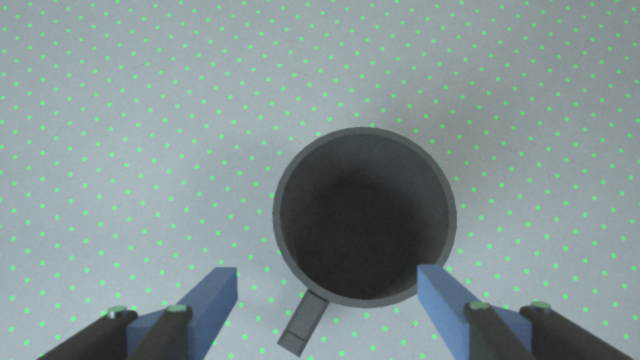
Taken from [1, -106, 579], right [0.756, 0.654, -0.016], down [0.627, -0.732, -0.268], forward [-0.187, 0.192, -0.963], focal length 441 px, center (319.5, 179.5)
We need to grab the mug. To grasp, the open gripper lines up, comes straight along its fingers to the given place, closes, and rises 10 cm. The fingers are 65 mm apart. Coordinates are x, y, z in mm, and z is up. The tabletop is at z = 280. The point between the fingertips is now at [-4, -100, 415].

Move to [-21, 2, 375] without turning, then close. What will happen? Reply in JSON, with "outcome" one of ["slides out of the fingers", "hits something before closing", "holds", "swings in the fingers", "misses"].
{"outcome": "misses"}
